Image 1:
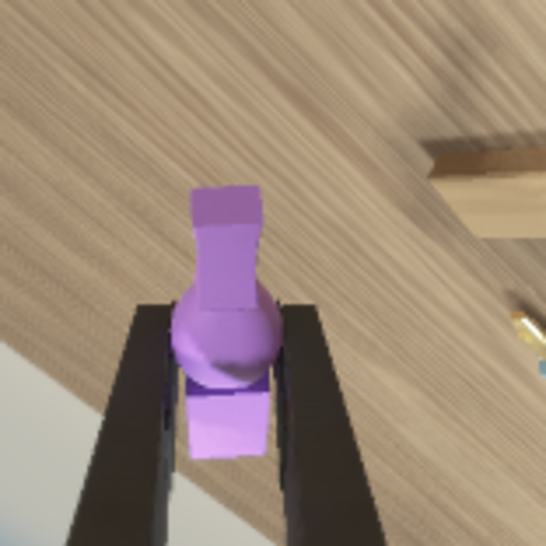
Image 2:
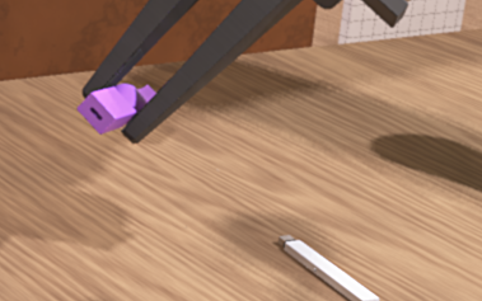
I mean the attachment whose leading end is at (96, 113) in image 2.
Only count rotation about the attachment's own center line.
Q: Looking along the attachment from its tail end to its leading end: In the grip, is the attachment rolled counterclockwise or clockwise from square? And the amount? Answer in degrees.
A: counterclockwise, 4 deg
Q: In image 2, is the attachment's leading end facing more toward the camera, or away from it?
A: toward
